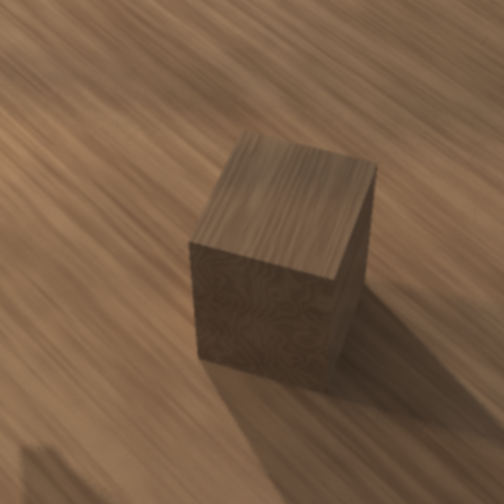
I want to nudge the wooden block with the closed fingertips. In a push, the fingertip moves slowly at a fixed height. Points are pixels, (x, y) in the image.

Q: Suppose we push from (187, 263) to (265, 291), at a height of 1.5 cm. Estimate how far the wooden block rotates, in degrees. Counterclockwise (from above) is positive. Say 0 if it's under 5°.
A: 0
